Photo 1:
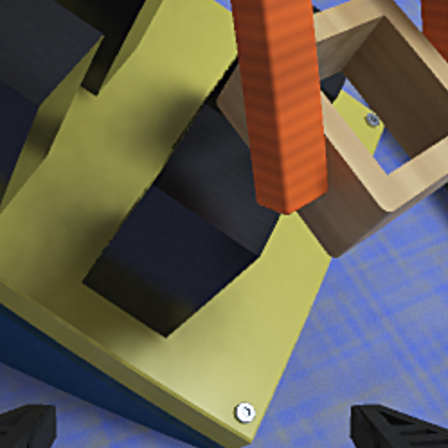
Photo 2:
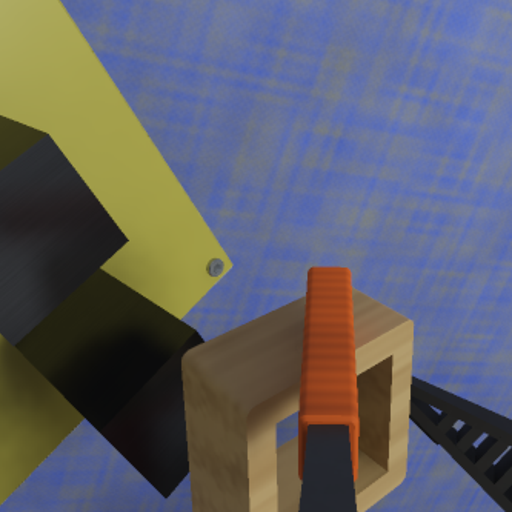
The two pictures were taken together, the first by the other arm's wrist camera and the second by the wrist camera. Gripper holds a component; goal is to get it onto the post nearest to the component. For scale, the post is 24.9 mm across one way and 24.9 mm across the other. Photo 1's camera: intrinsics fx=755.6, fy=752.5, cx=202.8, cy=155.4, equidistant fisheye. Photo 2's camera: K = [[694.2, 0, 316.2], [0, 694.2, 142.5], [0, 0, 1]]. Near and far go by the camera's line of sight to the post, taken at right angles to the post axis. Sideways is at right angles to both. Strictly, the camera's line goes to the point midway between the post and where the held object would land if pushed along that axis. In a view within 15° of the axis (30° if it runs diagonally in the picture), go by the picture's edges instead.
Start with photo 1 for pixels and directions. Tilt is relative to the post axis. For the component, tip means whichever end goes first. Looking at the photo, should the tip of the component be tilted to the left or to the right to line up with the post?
To the left.
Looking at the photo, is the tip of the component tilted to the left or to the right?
To the right.
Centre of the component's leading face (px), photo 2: (271, 395)
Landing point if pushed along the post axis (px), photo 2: (210, 354)
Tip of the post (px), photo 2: (181, 415)
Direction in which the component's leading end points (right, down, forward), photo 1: [-0.32, 0.50, 0.80]
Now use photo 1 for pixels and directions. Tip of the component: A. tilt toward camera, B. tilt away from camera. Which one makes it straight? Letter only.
A
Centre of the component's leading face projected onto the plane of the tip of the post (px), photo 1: (288, 191)
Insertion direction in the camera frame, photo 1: [-0.40, 0.51, 0.77]
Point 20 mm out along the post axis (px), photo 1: (278, 123)
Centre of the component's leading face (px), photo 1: (338, 142)
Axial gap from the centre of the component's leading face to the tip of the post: 19.6 mm
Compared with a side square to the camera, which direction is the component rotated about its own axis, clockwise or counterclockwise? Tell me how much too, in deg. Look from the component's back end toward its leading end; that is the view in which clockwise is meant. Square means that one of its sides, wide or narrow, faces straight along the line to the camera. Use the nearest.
Clockwise, 14 degrees
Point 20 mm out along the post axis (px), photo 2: (241, 465)
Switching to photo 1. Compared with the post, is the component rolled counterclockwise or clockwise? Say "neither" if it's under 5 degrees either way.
Clockwise
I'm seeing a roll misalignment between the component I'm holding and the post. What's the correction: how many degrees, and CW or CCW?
27° CCW
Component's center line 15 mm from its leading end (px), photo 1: (378, 97)
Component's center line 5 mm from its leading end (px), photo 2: (288, 409)
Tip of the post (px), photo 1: (231, 177)
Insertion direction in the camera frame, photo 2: [-0.68, -0.17, 0.72]
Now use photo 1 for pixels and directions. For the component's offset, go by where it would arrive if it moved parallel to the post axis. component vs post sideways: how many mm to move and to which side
10.3 mm, left
